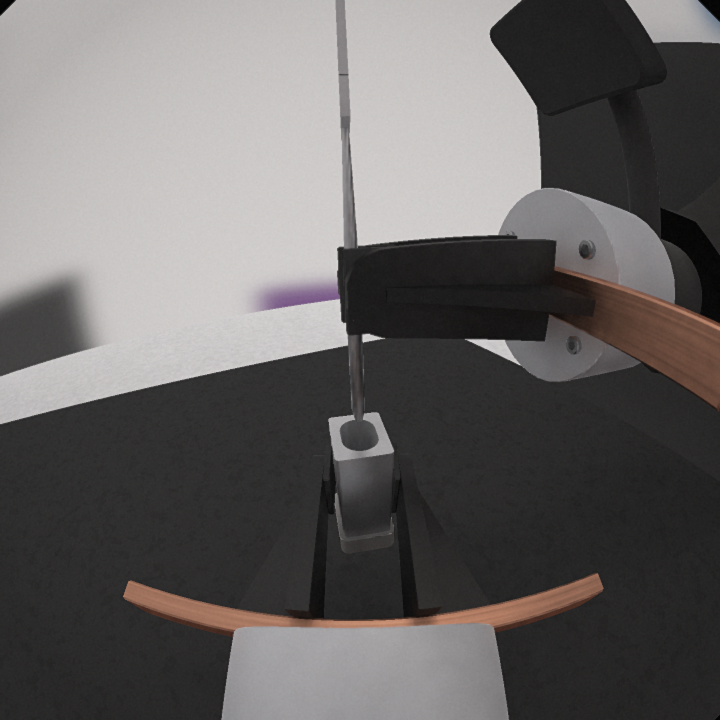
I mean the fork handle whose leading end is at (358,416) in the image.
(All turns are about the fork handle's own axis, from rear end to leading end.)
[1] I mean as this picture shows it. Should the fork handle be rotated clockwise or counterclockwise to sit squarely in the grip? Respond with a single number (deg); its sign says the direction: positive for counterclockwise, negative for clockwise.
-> 7
